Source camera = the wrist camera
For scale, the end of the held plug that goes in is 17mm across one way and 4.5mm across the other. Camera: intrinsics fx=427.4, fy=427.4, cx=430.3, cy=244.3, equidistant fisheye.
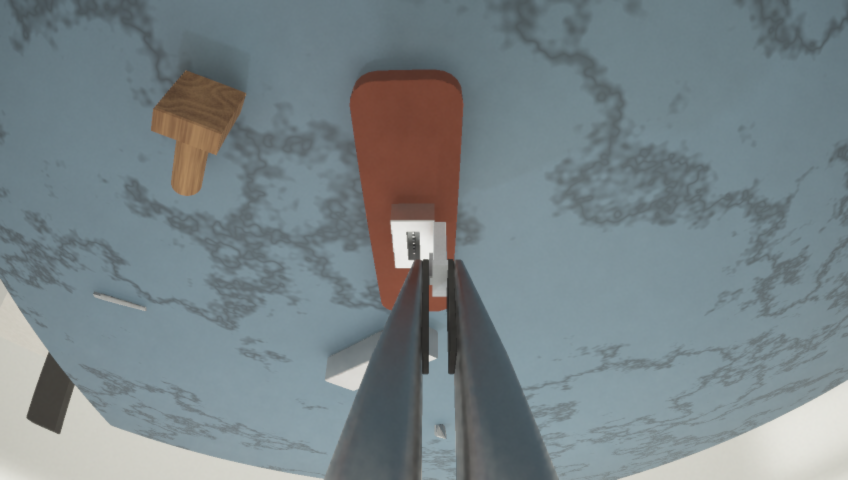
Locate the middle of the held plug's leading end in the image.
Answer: (439, 237)
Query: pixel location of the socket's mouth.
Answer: (413, 246)
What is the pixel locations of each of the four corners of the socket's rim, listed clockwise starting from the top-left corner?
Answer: (405, 231), (419, 231), (420, 260), (408, 260)
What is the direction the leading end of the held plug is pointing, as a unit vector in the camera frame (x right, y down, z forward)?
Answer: [0.00, -0.77, 0.64]
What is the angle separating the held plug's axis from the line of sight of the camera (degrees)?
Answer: 49°
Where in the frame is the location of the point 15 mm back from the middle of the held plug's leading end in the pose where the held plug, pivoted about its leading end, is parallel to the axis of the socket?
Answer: (439, 269)
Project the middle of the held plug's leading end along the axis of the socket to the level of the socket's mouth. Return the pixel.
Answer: (439, 234)
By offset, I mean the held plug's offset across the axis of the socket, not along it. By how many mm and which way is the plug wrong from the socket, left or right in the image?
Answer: 9.5 mm right
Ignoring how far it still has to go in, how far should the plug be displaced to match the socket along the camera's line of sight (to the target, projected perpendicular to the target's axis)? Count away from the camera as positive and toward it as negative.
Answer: +7.0 mm
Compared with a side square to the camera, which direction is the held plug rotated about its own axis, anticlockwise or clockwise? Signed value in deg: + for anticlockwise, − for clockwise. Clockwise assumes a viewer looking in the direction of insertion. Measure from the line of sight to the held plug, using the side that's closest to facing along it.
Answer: -1
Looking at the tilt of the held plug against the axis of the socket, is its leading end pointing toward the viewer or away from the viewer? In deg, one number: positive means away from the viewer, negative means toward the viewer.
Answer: 0
